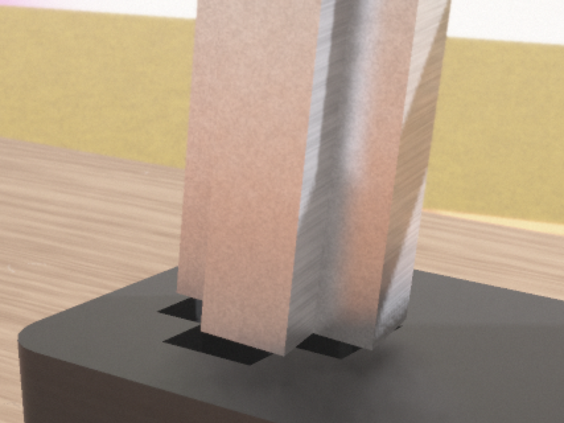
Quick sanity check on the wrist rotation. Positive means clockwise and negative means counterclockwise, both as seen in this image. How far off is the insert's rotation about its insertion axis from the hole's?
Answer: -11°
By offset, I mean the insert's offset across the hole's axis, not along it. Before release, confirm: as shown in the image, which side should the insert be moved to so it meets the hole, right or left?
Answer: Left
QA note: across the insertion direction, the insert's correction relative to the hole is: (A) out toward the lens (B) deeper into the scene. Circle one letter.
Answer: B
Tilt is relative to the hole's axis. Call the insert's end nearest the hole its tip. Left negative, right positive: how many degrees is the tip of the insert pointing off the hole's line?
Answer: -6°
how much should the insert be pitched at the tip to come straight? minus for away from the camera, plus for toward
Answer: +5°
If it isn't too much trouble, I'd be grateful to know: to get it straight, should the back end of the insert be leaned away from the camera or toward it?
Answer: Away
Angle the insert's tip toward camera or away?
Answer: toward
